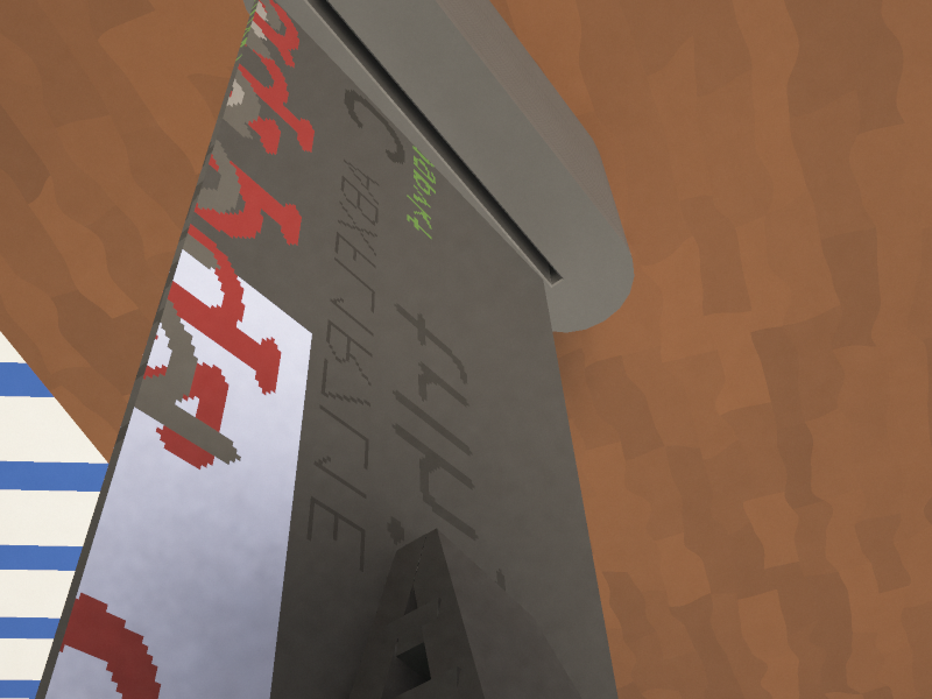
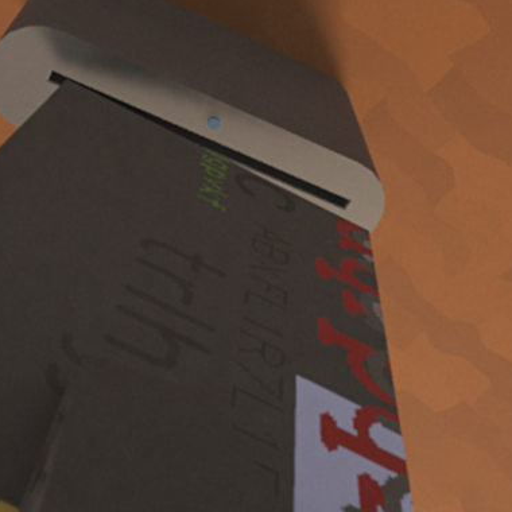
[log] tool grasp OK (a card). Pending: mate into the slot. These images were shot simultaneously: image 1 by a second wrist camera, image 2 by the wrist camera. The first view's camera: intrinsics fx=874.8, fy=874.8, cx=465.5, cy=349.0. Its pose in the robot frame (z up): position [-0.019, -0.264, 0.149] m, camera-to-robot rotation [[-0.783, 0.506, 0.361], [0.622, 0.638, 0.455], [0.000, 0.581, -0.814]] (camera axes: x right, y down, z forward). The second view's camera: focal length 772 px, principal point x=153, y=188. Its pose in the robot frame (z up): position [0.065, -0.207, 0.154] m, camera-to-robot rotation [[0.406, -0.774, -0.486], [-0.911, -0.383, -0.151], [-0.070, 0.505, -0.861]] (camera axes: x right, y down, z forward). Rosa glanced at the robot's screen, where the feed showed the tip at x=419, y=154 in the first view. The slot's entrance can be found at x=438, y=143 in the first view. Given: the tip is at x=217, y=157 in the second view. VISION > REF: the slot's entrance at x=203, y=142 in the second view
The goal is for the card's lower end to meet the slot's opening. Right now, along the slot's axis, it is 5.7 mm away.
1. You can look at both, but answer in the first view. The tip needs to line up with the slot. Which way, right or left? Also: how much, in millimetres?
right, 2 mm
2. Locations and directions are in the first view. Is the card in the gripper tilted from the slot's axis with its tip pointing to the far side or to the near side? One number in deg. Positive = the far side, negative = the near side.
-8
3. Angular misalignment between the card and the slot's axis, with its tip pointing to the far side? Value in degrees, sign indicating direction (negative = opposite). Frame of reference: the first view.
-8
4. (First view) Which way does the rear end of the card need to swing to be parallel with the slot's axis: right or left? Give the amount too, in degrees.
left, 4°
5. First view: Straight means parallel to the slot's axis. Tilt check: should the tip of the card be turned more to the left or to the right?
right
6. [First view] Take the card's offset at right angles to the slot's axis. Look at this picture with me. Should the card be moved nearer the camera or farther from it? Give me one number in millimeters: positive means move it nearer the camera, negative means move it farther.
-1 mm
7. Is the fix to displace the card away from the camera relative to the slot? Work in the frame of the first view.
Yes
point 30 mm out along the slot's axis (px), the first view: x=431, y=255
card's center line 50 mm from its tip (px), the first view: x=425, y=462
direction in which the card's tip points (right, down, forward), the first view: [-0.05, -0.69, 0.72]
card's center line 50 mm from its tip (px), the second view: x=167, y=339
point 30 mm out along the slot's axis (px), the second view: x=200, y=244
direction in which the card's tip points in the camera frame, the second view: [0.18, -0.41, 0.90]
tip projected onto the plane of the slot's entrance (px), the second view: x=217, y=141
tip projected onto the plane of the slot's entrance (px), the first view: x=421, y=137
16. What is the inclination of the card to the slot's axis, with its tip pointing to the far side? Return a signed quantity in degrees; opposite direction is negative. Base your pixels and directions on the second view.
6
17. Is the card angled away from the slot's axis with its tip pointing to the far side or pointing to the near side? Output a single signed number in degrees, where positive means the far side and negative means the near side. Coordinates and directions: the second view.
6
